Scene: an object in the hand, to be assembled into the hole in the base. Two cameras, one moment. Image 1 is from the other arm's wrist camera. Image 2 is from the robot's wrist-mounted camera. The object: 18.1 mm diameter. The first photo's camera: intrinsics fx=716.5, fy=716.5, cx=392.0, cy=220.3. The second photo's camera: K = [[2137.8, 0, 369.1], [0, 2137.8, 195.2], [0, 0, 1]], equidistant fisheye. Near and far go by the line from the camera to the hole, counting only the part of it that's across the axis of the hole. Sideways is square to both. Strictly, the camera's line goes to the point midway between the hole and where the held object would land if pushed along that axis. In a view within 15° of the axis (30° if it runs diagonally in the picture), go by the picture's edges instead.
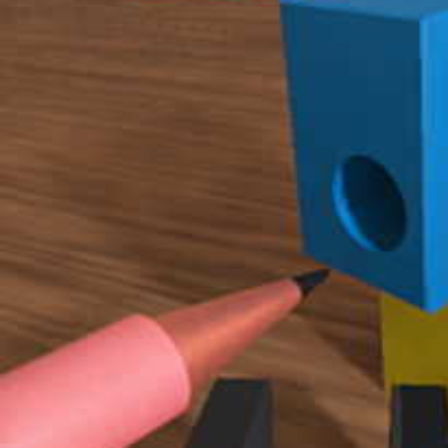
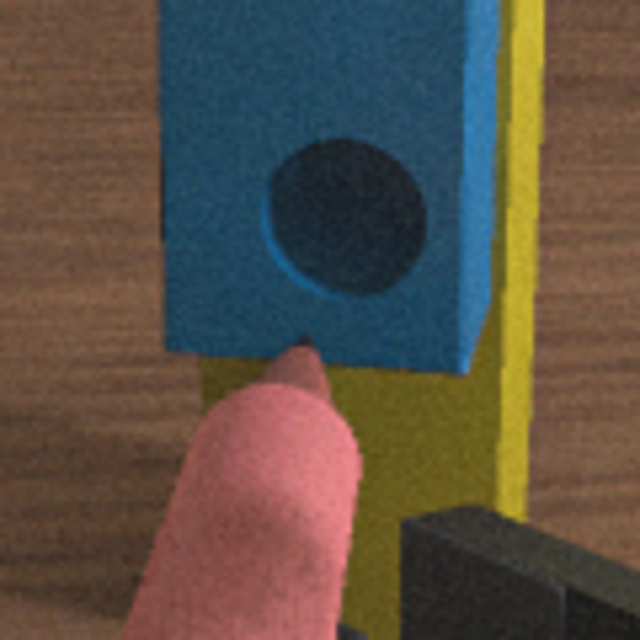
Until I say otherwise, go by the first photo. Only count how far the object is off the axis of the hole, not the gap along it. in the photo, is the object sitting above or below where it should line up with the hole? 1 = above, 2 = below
2

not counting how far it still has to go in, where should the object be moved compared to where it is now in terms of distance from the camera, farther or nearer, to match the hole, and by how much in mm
nearer, 9 mm

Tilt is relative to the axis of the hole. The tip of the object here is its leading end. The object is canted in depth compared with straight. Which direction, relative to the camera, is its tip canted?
Away from the camera

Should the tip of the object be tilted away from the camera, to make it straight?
No

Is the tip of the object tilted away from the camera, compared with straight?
Yes
